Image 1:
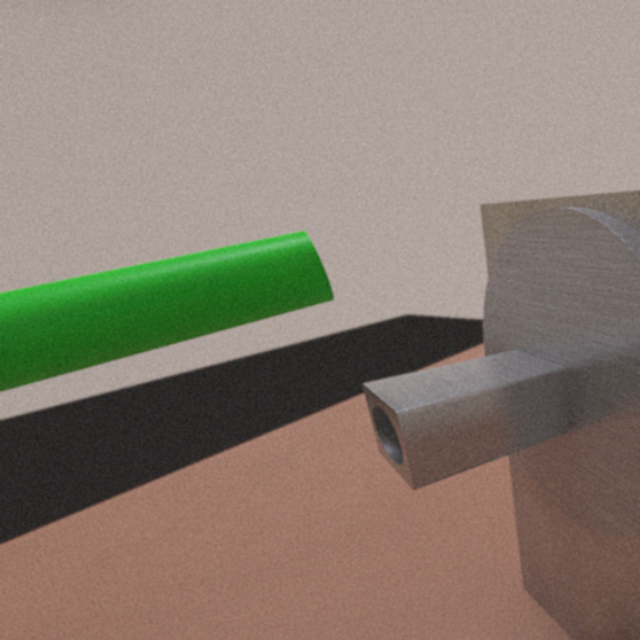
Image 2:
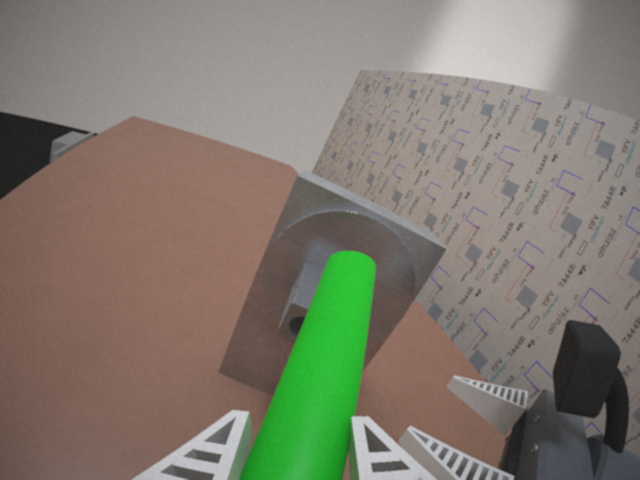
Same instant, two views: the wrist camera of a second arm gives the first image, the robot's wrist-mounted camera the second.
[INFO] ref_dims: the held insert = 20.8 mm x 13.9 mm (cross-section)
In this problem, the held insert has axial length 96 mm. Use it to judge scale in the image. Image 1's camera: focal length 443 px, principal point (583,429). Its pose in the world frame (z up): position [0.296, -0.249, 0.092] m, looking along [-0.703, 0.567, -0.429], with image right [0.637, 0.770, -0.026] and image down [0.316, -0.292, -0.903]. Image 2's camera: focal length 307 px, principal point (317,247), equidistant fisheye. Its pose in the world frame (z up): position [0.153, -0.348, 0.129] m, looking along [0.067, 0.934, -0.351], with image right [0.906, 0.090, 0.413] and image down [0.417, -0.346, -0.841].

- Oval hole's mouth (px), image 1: (387,435)
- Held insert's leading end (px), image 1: (319,267)
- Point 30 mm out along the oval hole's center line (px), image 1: (255,473)
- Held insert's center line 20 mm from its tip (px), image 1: (213,292)
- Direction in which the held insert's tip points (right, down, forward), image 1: [0.80, -0.42, 0.44]
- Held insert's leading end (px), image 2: (351,265)
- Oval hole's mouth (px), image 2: (310,331)
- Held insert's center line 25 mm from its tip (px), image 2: (342,300)
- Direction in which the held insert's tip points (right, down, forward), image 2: [0.22, -0.45, 0.86]
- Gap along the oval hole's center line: 5.7 mm
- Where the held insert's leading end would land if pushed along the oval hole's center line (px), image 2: (351,260)
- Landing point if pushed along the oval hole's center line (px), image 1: (346,265)

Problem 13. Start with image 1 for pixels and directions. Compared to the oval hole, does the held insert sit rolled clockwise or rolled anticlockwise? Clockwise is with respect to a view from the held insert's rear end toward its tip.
Anticlockwise

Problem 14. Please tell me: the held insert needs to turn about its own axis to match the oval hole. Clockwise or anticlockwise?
Clockwise

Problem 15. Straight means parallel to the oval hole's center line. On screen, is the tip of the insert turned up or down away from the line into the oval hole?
up

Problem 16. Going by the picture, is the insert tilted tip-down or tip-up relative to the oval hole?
tip-up

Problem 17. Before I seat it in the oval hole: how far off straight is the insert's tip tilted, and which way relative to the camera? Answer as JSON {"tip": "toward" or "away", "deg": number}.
{"tip": "toward", "deg": 6}

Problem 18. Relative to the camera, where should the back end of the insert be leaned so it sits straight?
Toward the camera

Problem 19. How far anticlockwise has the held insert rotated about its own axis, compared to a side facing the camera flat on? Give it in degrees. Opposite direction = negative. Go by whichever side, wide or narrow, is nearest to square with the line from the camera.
18

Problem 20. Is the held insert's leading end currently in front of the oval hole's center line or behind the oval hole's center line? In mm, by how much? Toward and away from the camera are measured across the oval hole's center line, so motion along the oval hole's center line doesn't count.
11.2 mm in front

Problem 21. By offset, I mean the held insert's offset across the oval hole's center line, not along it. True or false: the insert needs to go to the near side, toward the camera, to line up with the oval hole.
False
